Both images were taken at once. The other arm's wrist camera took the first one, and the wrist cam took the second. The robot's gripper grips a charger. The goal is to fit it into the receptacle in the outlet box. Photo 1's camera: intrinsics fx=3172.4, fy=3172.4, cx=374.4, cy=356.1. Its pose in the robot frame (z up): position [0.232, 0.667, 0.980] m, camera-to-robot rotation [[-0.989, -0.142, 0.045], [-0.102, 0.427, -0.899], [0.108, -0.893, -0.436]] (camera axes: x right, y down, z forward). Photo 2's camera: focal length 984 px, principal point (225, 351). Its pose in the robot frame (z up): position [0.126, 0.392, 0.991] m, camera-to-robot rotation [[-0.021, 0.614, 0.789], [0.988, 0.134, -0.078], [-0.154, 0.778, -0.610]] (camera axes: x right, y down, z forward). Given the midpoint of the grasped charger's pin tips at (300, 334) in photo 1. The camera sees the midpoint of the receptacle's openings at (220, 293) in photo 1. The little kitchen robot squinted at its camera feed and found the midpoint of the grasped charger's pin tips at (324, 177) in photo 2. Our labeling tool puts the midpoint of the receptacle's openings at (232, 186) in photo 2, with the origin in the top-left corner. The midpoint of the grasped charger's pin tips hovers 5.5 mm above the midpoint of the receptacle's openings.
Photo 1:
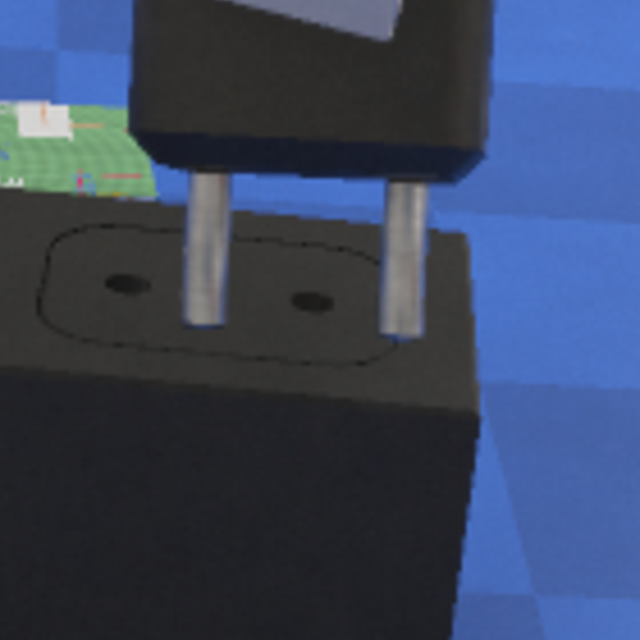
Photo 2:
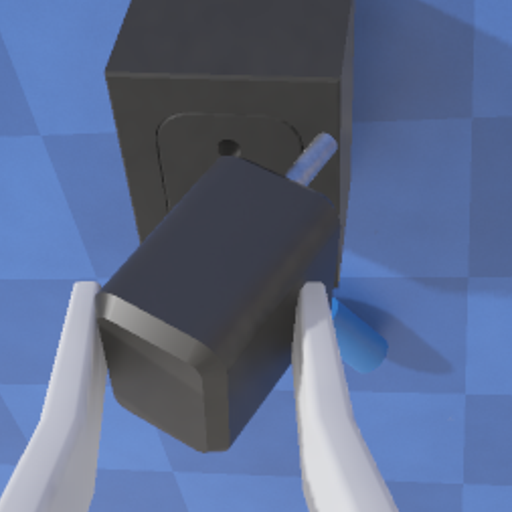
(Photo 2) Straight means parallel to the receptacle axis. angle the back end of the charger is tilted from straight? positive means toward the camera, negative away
-7°

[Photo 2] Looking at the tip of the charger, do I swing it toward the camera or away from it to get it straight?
Away

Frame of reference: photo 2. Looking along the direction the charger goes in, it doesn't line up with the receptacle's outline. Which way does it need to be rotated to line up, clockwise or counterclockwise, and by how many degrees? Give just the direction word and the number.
counterclockwise 5

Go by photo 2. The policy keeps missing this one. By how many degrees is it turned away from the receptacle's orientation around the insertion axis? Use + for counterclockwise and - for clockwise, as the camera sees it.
-5°

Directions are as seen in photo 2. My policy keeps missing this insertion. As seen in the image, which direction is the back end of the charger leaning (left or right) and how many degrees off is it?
Left, 24 degrees

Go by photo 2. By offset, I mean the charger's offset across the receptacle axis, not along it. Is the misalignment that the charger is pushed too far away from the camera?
No

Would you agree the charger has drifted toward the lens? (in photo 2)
Yes

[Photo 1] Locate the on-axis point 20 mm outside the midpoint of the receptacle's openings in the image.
(237, 112)

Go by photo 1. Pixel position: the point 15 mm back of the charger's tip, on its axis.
(308, 178)

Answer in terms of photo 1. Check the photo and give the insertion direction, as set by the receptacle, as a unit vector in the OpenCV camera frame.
[-0.11, 0.89, 0.44]

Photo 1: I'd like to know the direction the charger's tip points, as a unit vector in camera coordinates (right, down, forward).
[-0.05, 1.00, 0.02]

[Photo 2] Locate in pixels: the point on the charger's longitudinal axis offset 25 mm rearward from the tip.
(254, 264)

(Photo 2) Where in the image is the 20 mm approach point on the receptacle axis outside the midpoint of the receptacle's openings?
(216, 256)

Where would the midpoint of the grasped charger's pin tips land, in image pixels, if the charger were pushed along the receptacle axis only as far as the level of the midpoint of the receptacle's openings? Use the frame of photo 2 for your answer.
(327, 158)

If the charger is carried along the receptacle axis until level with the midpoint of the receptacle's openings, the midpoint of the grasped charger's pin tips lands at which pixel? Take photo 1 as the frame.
(294, 385)
